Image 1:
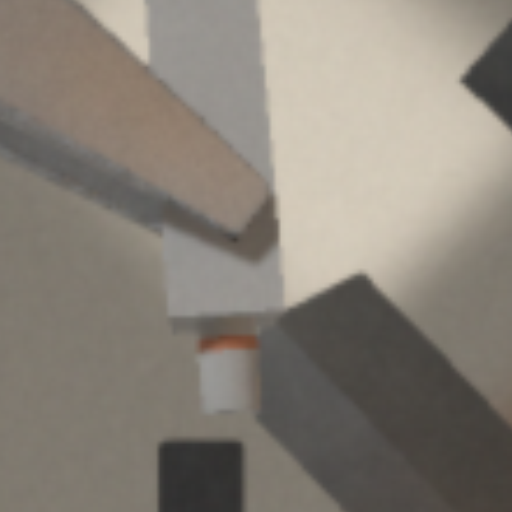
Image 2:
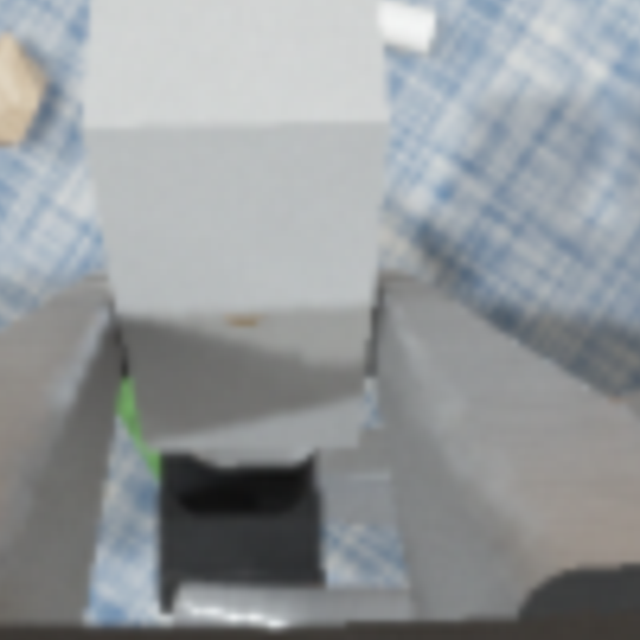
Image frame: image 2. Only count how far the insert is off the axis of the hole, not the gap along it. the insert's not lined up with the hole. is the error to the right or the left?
to the right
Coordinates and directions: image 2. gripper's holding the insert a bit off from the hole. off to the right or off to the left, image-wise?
to the right
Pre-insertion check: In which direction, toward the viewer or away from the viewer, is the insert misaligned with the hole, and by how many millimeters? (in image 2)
Away from the viewer, 4.8 mm
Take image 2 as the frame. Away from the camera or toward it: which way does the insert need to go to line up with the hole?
toward
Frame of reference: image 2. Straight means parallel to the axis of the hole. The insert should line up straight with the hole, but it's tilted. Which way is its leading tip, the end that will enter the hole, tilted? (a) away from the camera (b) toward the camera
a
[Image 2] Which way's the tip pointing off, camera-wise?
Away from the camera.
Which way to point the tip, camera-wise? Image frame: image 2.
Toward the camera.
